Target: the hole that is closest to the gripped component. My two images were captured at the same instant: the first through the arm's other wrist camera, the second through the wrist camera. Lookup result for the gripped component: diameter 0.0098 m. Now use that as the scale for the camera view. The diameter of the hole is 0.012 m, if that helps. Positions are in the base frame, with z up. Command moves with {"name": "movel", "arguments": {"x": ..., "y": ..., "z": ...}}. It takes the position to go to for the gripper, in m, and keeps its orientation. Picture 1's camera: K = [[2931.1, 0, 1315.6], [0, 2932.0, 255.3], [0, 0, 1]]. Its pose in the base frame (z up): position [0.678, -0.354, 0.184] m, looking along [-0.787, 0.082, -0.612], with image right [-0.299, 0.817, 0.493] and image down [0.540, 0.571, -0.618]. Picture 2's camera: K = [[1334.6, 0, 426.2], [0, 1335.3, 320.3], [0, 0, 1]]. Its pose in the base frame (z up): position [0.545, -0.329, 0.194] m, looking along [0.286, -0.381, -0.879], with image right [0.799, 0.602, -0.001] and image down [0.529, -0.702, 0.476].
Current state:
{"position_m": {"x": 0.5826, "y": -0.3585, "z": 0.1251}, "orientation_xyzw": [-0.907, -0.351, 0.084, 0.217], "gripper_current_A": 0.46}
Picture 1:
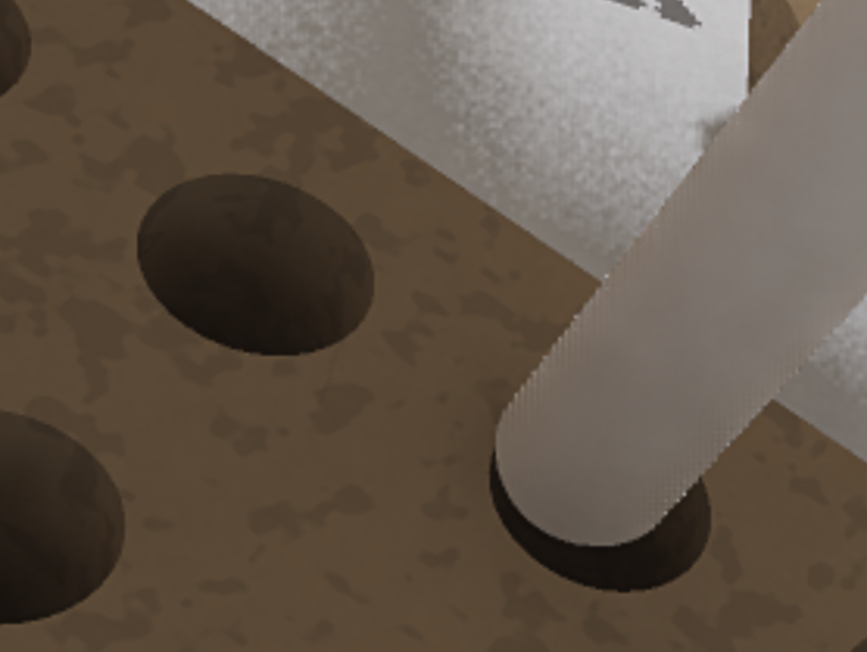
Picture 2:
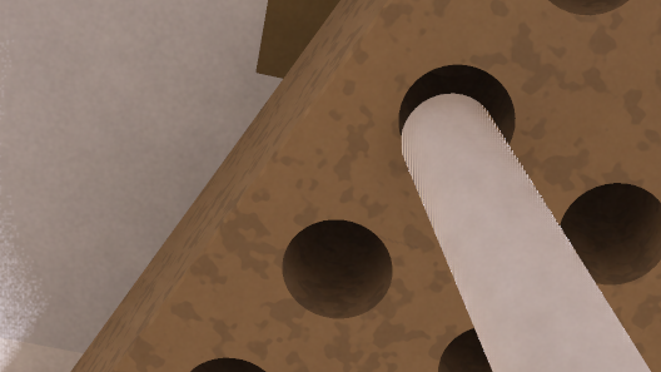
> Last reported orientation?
[-0.907, -0.351, 0.084, 0.217]
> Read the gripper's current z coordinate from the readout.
0.1251
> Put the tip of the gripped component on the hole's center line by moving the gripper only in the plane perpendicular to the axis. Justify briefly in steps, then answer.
Now at {"x": 0.5826, "y": -0.3585, "z": 0.1251}
Move by {"x": 0.0000, "y": 0.0017, "z": 0.0000}
x: 0.5826 + 0.0000 = 0.5826
y: -0.3585 + 0.0017 = -0.3568
z: 0.1251 + 0.0000 = 0.1251
Final answer: {"name": "movel", "arguments": {"x": 0.5826, "y": -0.3568, "z": 0.1251}}
